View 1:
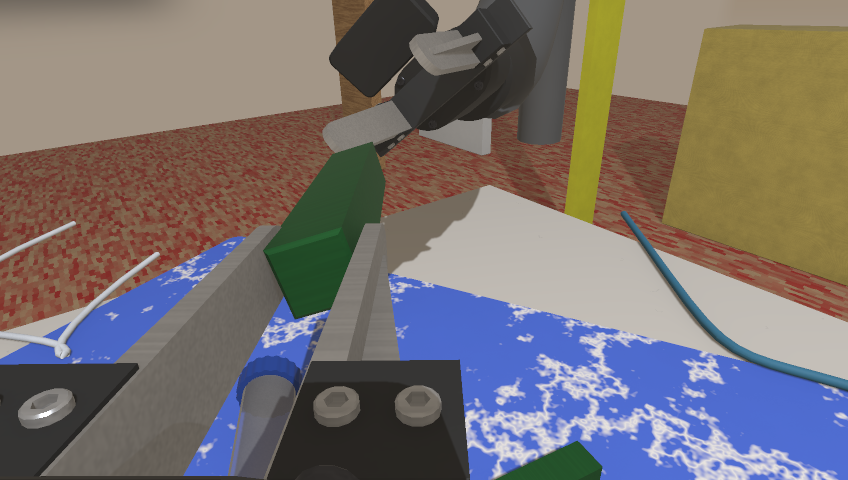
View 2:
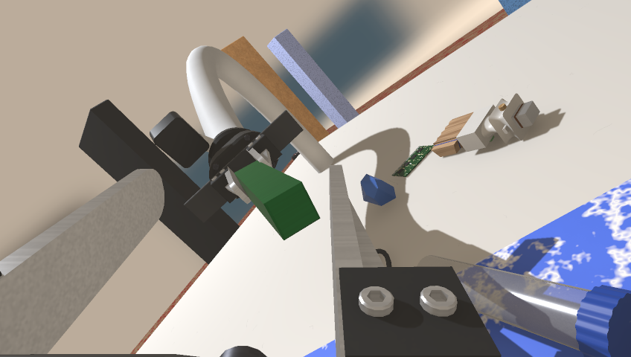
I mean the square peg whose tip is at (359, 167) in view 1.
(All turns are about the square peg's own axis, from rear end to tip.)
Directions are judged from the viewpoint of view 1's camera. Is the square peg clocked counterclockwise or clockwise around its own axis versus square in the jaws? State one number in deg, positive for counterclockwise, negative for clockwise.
15
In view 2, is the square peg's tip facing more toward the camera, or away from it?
Toward
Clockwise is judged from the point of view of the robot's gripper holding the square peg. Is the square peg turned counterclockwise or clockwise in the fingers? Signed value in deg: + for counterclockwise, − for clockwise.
15
